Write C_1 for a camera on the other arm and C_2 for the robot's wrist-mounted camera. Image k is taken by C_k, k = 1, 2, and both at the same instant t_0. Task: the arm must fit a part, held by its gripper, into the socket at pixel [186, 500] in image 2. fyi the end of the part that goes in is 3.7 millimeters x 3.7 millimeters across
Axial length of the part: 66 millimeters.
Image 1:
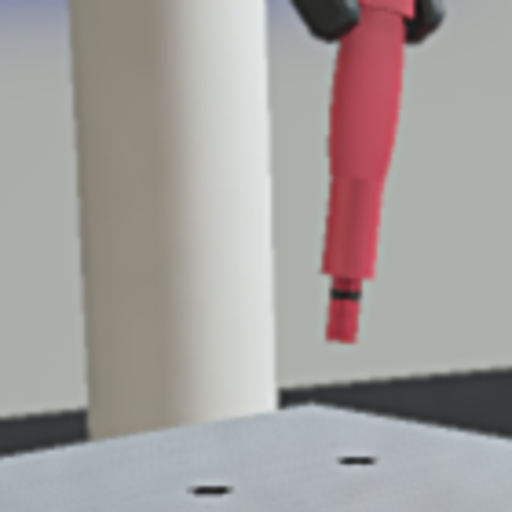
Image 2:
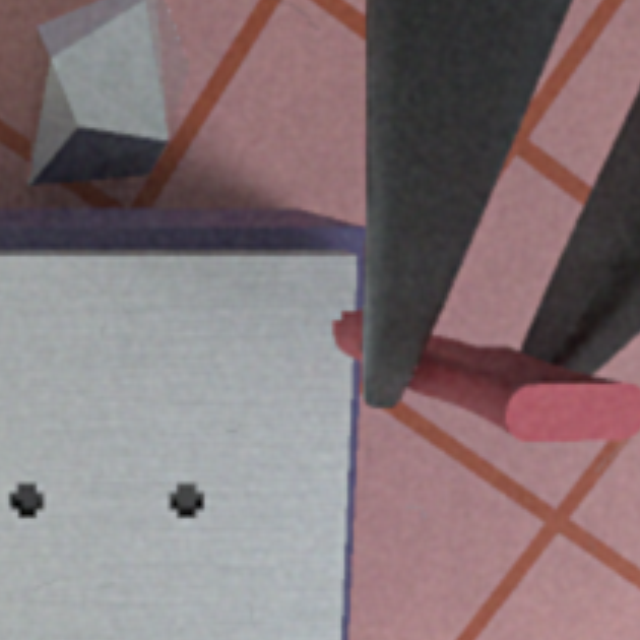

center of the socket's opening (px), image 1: [356, 461]
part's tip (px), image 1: [340, 342]
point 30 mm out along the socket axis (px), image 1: [356, 174]
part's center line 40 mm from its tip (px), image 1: [375, 12]
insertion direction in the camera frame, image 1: [-0.01, 0.97, 0.25]
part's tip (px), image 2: [347, 327]
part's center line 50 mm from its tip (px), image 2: [501, 384]
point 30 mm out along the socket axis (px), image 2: [190, 558]
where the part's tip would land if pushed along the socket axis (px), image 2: [339, 320]
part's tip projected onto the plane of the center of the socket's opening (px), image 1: [340, 413]
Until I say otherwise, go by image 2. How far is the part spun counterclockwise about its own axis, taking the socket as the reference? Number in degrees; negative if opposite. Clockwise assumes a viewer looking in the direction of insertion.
0.0
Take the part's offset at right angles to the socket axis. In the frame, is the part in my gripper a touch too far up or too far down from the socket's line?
up
